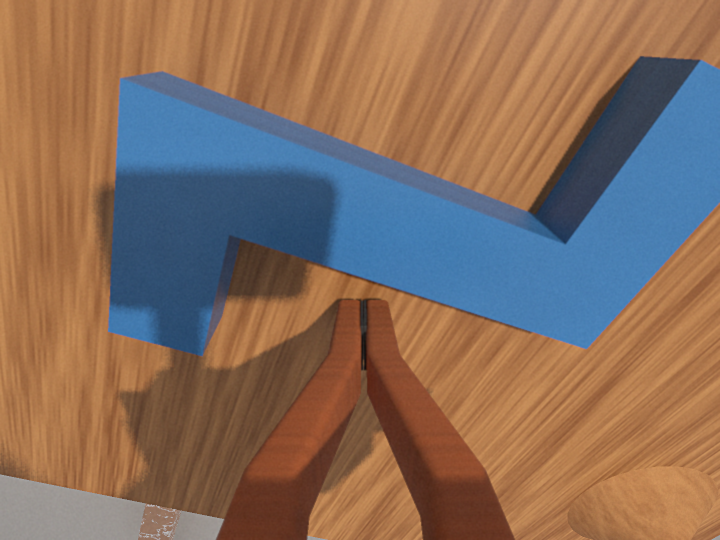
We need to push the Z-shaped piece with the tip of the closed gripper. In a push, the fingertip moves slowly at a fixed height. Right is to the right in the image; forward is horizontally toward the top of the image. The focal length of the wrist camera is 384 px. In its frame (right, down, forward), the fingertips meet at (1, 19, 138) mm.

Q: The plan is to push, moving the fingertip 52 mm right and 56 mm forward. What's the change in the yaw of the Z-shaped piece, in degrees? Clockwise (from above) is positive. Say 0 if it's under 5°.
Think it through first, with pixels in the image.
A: The push goes from (363, 322) to (547, 169).
In the image, it goes mostly right.
The center of mass is at (395, 223). Projected to the push's height, it's at (393, 215).
The push's line passes below the center of mass.
Pushing right, below the center of mass, turns it counterclockwise.
Answer: -26

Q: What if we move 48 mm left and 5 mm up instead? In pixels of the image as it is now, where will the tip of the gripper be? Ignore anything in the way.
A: (226, 329)

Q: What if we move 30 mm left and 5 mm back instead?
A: (282, 332)

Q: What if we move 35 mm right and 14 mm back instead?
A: (457, 351)

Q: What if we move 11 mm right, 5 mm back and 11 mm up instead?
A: (396, 354)
